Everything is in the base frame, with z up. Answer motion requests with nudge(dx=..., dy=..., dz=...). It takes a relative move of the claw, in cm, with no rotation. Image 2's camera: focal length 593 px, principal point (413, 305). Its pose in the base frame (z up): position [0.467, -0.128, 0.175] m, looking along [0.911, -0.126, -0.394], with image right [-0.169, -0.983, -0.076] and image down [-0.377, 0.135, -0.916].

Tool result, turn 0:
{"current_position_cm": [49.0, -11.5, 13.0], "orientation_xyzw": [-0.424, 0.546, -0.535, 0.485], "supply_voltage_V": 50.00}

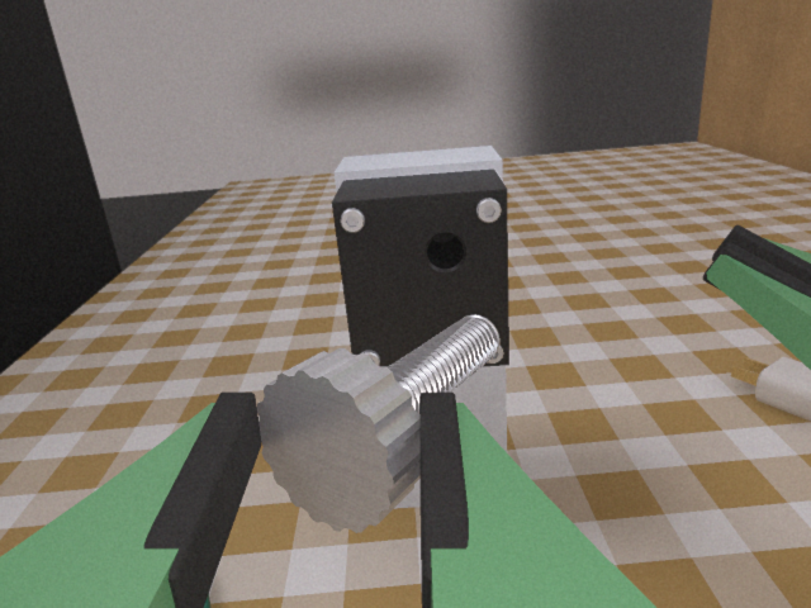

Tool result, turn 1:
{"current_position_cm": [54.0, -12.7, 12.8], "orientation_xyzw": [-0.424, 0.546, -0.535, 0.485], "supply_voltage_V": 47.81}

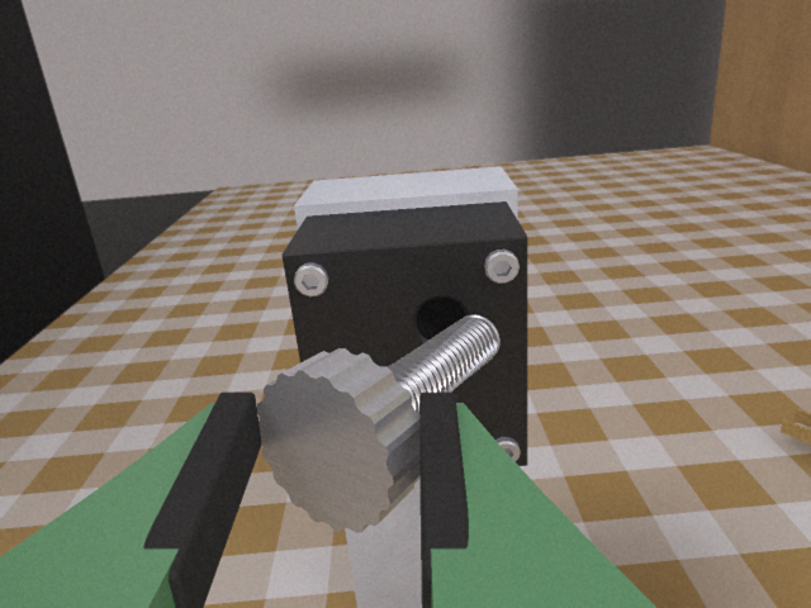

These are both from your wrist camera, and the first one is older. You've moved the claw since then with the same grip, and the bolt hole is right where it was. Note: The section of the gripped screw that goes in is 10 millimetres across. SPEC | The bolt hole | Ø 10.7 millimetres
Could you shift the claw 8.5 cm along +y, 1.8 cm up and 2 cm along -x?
nudge(dx=-2.0, dy=8.5, dz=1.8)
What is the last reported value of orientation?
[-0.424, 0.546, -0.535, 0.485]
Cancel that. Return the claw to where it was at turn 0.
nudge(dx=-5.0, dy=1.2, dz=0.2)
